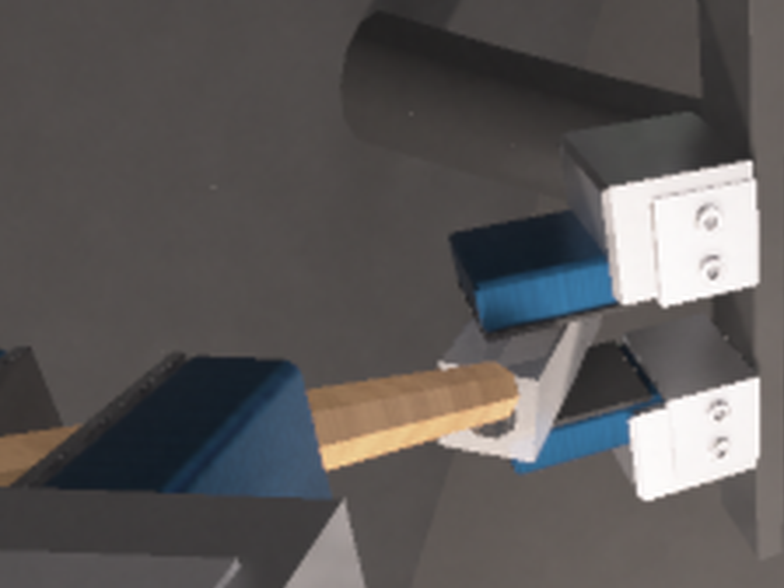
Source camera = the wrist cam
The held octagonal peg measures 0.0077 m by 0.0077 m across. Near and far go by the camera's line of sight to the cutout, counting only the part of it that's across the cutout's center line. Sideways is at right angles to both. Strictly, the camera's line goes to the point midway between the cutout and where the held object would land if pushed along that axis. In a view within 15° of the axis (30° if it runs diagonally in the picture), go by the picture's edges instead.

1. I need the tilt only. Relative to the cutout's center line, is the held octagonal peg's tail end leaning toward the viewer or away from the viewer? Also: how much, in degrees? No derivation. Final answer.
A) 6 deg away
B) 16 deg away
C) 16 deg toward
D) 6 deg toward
C

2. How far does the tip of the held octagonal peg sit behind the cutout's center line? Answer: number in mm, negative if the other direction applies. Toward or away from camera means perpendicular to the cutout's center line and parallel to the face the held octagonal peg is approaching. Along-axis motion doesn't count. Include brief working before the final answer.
Tip at (491, 391), cutout at (487, 413)
Gap along the axis ≈ 2.7 mm
Pushed straight in, it lands at (497, 382)
Its miss has a component of 32.3 px toward the viewer
Scale that way ≈ 5.87 px/mm
Offset = 32.3 / 5.87 = 5.5 mm
Answer: -5.5

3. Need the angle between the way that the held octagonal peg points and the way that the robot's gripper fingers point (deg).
24

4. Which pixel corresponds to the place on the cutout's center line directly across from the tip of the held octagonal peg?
(481, 423)
